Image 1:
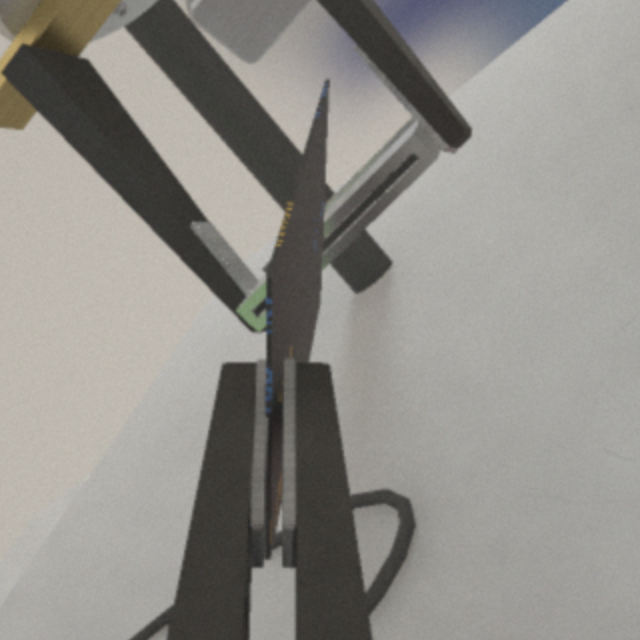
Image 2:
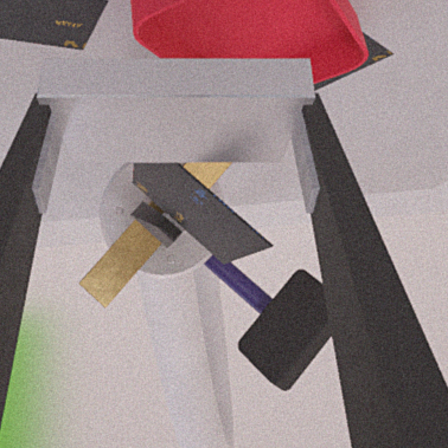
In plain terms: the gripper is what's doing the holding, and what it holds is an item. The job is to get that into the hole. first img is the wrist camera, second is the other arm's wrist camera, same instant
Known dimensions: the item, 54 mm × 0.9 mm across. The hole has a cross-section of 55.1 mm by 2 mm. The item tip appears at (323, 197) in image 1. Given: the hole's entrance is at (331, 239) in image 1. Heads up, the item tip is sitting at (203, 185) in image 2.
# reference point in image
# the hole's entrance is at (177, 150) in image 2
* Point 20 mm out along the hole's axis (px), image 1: (316, 262)
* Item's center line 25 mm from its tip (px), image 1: (311, 248)
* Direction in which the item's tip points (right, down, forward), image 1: [0.13, -0.56, 0.82]
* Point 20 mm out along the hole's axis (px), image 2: (178, 176)
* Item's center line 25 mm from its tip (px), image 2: (193, 199)
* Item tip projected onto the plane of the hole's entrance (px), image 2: (203, 176)
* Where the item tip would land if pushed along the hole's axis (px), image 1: (328, 191)
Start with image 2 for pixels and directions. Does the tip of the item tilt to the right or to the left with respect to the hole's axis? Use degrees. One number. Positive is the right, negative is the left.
+6
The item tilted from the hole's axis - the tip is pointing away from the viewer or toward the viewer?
Toward
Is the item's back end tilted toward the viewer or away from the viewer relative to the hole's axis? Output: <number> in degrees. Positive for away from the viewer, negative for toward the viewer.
+11
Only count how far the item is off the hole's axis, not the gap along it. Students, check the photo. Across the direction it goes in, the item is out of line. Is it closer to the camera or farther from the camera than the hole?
Closer
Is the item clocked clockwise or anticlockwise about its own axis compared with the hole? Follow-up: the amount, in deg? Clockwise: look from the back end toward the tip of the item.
40 deg anticlockwise
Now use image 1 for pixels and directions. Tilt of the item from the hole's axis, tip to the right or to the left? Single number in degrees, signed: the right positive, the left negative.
-4
